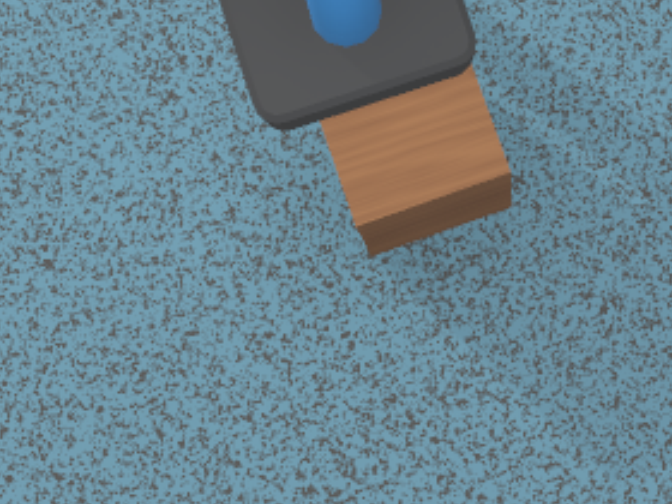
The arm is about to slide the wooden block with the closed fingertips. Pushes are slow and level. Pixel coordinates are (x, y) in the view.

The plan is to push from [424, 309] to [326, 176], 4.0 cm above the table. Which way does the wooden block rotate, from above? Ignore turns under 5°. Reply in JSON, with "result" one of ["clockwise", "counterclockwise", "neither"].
{"result": "clockwise"}
